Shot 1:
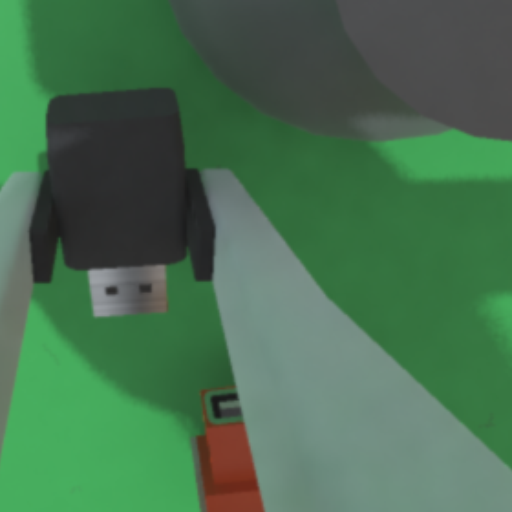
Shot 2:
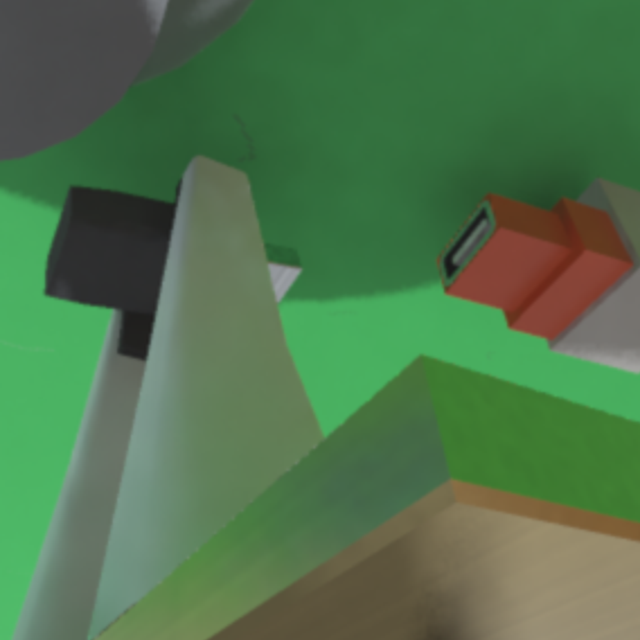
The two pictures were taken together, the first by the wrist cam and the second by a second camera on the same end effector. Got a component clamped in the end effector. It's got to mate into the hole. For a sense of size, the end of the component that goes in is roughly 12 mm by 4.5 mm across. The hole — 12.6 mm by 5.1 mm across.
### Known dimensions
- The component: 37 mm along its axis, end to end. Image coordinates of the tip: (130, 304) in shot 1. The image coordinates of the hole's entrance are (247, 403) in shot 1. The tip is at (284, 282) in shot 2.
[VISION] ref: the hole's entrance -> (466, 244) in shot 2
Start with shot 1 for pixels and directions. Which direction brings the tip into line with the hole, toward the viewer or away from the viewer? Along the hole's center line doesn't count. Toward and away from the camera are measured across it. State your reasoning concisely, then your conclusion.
Shot 1: tip at (130, 304), hole at (247, 403)
Shot 2: tip at (284, 282), hole at (466, 244)
Let g be the gap along the axis, d the offset away from shot 1's camera, and s the offset to the right in shot 1
s ≈ -17.2 mm
In shot 1 it looks 14.4 mm out along the axis: 0.69 g + 0.72 d + 0.08 s = 14.4
In shot 2 it looks 14.4 mm across the axis (down is positive): -0.62 d - 0.79 s = 14.4
Solving: g = 24.2 mm, d = -1.3 mm
Final answer: Away
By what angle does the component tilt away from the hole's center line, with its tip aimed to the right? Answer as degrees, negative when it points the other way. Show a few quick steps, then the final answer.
Tip at (130, 304)
30 mm back along its center line: (115, 149)
If it were straight, that would be at (100, 134)
The difference has a component of 16.8 px to the right
At about 6.99 px/mm, that's 16.8 / 6.99 = 2.4 mm
Its back end leans asin(2.4 / 30) = 5° that way, so its tip points to the left
Final answer: -5
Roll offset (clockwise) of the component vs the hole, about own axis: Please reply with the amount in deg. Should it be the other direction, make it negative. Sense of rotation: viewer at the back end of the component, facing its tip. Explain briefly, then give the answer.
Across its tip, its midline runs from (93, 307) to (167, 302)
Matched to the hole, that would run from (93, 307) to (167, 302)
So it's rolled about 0°
Final answer: 0
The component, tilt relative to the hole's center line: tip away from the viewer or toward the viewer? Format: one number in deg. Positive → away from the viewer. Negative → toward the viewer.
10
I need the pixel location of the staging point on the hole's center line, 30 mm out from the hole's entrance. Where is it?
(231, 257)
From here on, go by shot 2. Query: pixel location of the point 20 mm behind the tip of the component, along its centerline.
(169, 262)
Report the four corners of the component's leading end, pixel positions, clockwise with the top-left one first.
(298, 248), (303, 269), (271, 314), (267, 294)
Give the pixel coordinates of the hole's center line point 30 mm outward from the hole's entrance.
(290, 193)
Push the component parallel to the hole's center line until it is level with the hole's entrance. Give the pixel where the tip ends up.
(413, 315)
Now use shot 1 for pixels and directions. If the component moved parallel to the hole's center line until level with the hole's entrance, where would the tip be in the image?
(150, 419)
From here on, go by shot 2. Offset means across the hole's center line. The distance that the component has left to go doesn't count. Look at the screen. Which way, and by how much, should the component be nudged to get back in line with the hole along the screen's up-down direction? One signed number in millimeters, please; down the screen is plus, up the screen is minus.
-13.7 mm
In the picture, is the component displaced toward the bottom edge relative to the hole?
Yes
